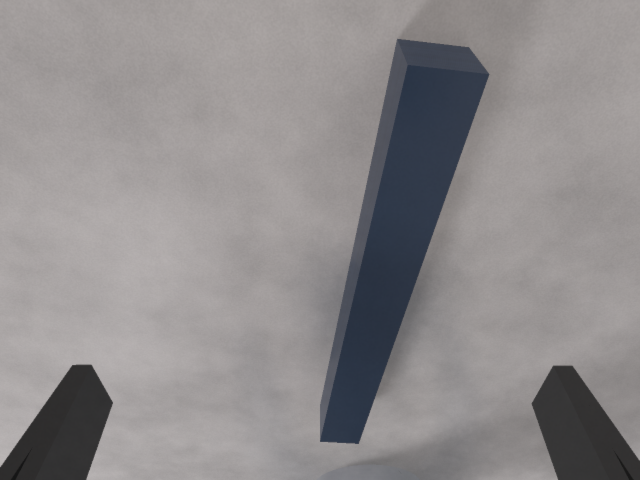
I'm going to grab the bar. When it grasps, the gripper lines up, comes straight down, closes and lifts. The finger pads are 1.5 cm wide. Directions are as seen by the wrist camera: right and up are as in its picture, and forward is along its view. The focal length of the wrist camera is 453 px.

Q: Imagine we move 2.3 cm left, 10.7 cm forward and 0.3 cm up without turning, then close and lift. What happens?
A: A finger hits the bar on the way in.

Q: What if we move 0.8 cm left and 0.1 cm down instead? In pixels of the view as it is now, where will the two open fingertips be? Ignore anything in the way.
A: (66, 388) and (505, 389)

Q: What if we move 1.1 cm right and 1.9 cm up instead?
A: (153, 302) and (592, 302)
